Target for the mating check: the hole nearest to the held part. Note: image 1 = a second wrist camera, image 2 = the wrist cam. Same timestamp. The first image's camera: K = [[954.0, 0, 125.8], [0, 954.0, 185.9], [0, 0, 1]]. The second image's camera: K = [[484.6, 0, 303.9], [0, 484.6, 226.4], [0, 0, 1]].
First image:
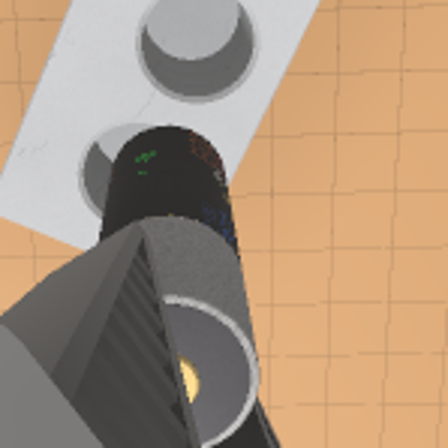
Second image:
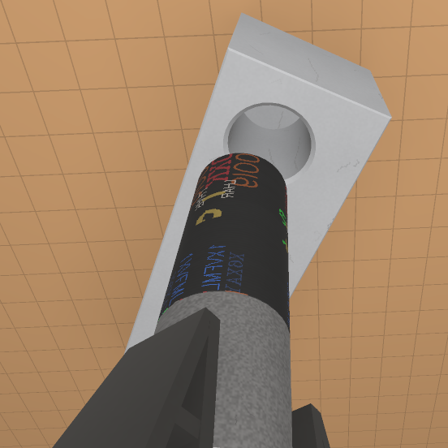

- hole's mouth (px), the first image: [136, 176]
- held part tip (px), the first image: [168, 180]
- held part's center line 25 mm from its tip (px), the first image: [167, 231]
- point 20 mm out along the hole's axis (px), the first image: [134, 212]
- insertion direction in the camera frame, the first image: [0.03, -0.33, 0.94]
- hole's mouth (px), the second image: [269, 147]
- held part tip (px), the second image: [242, 192]
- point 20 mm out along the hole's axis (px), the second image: [266, 186]
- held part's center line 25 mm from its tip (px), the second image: [233, 259]
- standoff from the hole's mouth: 15.2 mm
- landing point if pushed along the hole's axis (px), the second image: [246, 163]
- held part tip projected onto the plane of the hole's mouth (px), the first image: [167, 155]

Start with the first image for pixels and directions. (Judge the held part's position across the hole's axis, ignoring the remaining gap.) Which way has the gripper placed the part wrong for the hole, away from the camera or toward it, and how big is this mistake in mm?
Toward the camera, 4.5 mm.

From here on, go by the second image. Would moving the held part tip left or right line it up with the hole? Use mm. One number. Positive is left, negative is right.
-5.3

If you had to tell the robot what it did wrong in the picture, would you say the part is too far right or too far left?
I'd say it's too far left.
